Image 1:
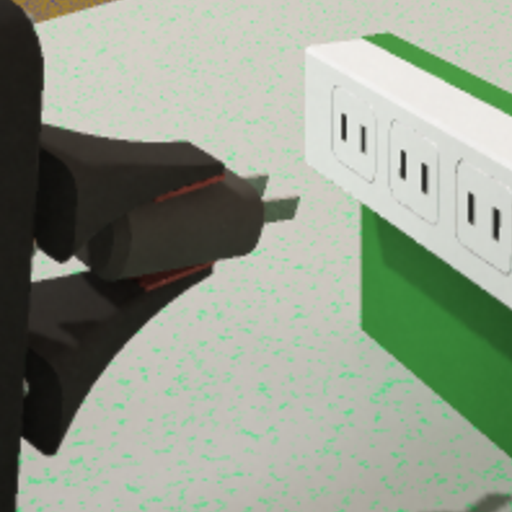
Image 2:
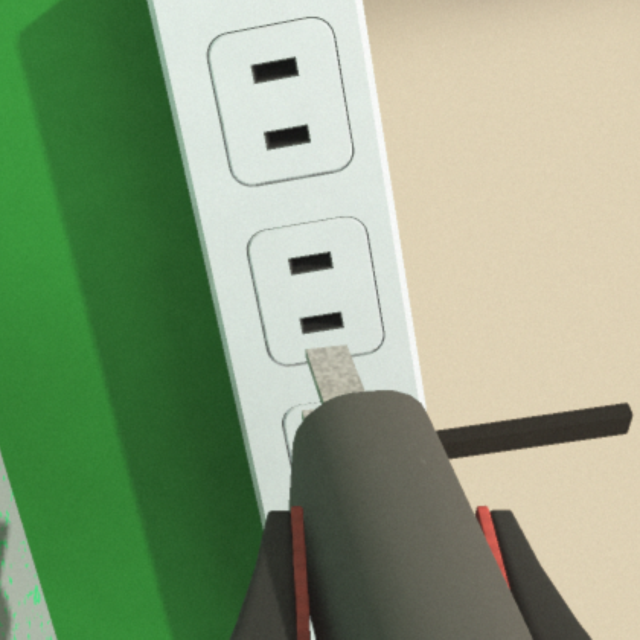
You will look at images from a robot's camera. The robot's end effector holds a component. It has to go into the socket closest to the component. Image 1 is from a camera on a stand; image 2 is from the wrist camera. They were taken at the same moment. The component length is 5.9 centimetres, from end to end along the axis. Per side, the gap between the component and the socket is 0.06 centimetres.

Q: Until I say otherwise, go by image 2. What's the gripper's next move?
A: Tilt the component's tail end 10.3° to the left and 16.9° nearer to the camera, pivoting on its tip. Twist it 10.9° anticlockwise, as seen from its tail end. Move the component 1.3 mm further from the camera. Then push it straight in.
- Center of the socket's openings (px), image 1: (413, 171)
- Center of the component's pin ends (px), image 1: (280, 195)
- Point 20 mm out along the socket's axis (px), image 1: (345, 184)
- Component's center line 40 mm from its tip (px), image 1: (148, 214)
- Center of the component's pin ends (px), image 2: (322, 380)
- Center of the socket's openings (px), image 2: (316, 293)
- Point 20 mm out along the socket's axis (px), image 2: (320, 338)
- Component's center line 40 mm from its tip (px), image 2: (406, 621)
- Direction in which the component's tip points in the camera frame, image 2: [-0.17, -0.51, 0.84]
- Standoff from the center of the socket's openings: 37.2 mm
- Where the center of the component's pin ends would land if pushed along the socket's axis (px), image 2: (314, 287)
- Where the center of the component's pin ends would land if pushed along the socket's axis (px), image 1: (411, 170)
